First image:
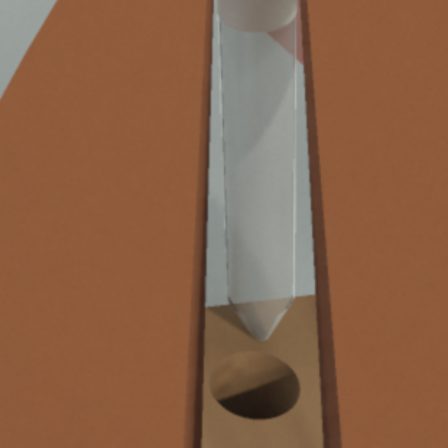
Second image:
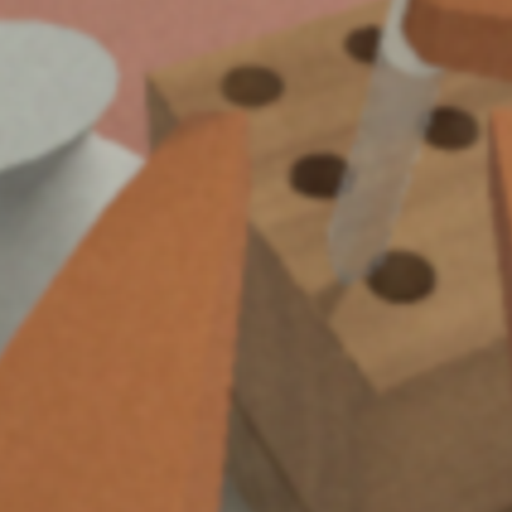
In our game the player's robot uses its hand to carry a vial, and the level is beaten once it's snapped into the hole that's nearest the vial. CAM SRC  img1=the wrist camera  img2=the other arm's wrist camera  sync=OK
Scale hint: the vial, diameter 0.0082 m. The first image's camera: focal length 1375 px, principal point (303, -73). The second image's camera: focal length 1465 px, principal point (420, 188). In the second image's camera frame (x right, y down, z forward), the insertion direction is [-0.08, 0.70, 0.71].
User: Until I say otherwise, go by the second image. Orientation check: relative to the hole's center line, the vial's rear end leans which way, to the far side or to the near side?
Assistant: near side
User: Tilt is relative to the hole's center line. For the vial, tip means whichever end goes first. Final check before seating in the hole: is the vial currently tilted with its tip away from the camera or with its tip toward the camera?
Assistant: It is tilted with its tip 6° away from the camera.
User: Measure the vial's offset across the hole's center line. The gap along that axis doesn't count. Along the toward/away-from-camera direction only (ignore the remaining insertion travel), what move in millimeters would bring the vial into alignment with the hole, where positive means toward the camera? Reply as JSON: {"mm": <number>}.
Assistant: {"mm": -1.8}
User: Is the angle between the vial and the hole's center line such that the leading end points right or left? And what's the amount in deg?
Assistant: 8° left
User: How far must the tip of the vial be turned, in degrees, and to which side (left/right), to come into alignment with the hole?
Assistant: 8 degrees, right
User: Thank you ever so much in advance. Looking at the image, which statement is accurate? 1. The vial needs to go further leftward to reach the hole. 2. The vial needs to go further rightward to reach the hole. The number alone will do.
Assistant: 2
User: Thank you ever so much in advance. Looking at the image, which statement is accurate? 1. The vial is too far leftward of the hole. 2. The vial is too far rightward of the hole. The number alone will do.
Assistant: 1
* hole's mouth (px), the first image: (254, 384)
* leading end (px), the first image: (261, 334)
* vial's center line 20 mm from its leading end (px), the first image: (259, 213)
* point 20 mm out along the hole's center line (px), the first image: (277, 249)
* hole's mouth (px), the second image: (400, 276)
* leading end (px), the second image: (346, 279)
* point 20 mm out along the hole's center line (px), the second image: (410, 179)
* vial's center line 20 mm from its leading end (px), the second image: (371, 195)
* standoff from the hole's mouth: 0.3 mm
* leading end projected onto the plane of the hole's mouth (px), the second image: (345, 281)
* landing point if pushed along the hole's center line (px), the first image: (260, 336)
